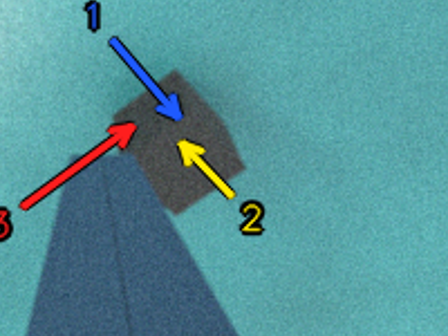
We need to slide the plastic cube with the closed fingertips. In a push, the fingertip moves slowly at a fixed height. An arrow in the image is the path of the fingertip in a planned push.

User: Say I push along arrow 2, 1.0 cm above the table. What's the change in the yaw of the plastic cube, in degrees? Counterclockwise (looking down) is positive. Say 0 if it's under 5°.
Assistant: 0
